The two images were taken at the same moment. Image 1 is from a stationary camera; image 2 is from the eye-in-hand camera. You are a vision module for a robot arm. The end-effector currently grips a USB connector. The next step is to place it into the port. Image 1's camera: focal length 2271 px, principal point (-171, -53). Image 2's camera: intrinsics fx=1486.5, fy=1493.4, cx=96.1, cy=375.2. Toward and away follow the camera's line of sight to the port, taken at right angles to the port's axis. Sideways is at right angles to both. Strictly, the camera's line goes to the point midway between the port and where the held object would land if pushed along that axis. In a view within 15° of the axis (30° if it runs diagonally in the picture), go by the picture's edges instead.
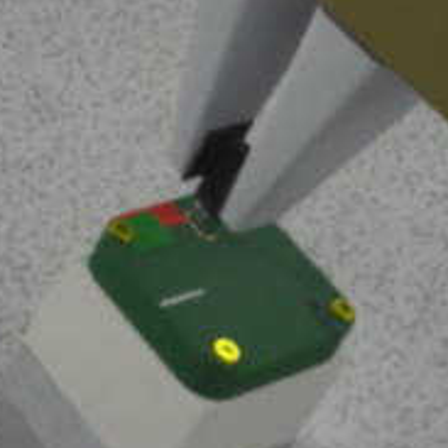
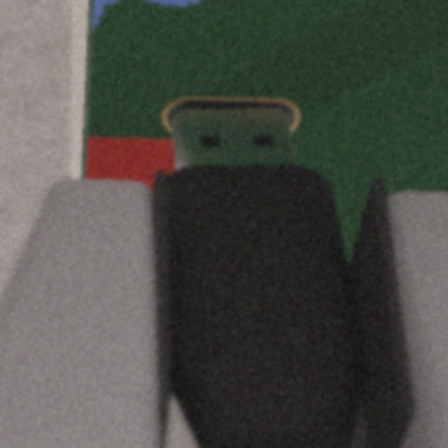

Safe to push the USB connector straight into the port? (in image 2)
No. Tilt the USB connector's rear end 2° left, pivoting on its tip. Then push it straight in.

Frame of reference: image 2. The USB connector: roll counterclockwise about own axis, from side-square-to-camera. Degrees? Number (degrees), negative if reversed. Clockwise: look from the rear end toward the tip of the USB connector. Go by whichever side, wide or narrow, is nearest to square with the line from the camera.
-12

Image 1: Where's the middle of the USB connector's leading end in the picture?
(200, 224)

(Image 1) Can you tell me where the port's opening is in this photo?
(199, 225)

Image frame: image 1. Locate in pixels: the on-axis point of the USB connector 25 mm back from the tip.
(243, 158)

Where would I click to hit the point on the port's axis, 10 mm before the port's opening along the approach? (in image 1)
(215, 198)

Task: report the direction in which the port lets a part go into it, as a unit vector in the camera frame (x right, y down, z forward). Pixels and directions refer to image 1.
[-0.32, 0.76, 0.57]

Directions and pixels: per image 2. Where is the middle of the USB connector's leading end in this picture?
(229, 119)

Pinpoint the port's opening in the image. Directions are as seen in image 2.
(231, 117)

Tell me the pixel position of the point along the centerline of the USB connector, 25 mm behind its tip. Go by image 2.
(271, 417)

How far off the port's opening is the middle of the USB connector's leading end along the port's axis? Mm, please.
0.3 mm

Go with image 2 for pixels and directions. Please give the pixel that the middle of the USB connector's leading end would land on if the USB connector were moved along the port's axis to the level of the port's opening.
(229, 116)

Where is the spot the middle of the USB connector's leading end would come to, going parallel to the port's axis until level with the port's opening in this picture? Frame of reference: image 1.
(199, 225)
